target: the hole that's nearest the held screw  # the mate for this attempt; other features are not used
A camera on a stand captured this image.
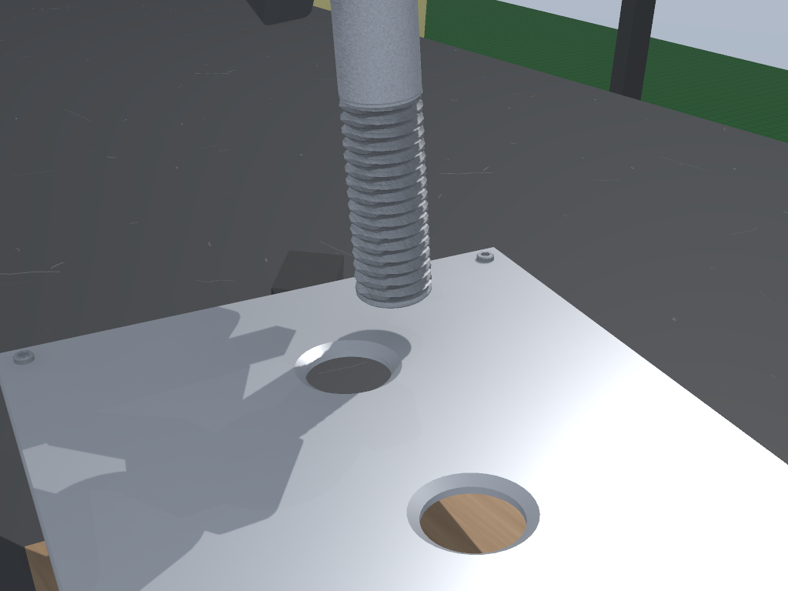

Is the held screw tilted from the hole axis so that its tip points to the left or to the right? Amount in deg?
right, 2°

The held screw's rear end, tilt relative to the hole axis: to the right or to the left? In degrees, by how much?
left, 2°

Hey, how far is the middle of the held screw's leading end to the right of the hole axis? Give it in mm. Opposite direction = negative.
10

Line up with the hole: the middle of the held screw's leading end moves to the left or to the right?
left

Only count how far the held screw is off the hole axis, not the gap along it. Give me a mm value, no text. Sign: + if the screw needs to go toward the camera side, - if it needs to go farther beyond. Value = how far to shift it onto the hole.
13

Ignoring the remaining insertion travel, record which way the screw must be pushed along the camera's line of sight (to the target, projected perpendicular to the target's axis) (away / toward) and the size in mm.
Toward, 13 mm

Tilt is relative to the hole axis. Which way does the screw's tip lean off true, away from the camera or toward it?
Away

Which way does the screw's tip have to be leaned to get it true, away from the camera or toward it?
Toward

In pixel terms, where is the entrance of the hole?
(348, 365)

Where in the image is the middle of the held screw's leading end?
(394, 290)

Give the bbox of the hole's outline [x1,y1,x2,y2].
[304, 344, 391, 388]

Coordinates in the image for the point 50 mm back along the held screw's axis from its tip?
(377, 49)

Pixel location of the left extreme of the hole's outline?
(304, 367)

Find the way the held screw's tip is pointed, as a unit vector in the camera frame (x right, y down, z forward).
[0.06, 0.87, 0.48]

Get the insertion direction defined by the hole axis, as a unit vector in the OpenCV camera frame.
[0.02, 0.89, 0.45]

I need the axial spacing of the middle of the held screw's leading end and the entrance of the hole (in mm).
10 mm

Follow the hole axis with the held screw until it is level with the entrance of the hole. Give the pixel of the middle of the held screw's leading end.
(395, 332)
